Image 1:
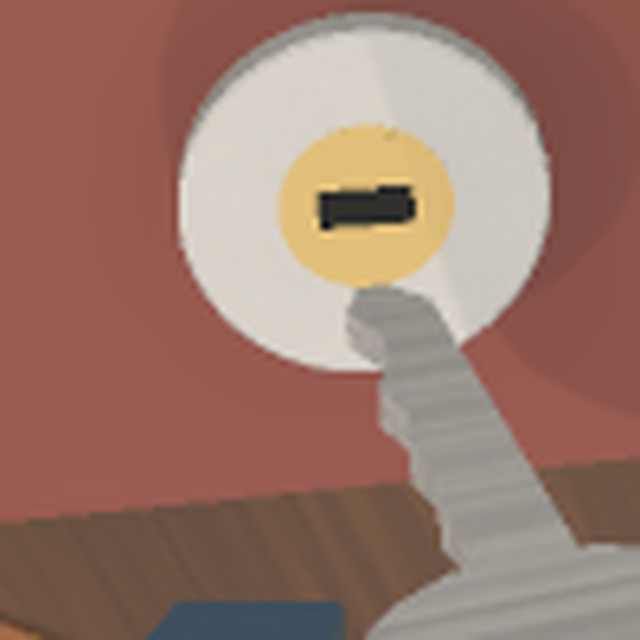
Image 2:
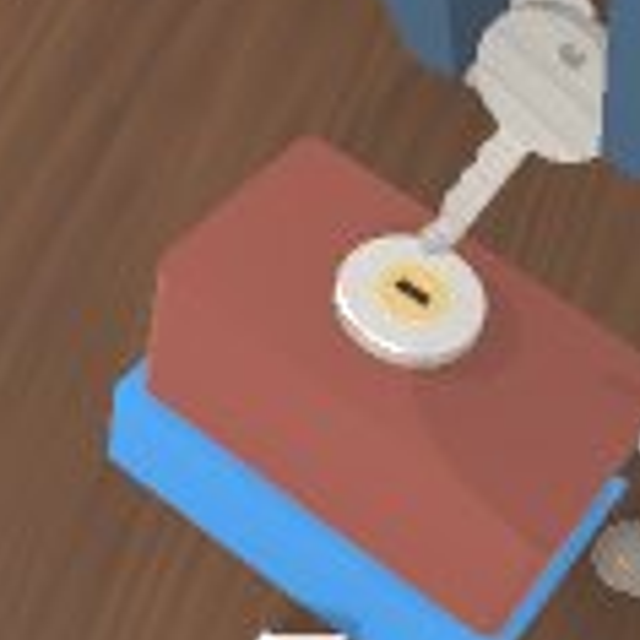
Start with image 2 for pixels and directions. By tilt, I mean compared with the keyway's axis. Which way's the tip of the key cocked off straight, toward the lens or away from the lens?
Away
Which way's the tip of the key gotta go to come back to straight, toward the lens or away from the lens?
Toward
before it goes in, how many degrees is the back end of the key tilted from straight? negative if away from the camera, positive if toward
+3°
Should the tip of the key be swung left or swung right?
It should be swung right.
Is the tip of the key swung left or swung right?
It's swung left.
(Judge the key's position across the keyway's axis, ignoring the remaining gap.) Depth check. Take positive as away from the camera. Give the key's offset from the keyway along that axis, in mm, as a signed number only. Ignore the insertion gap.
-1
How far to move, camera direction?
1 mm away from the camera.
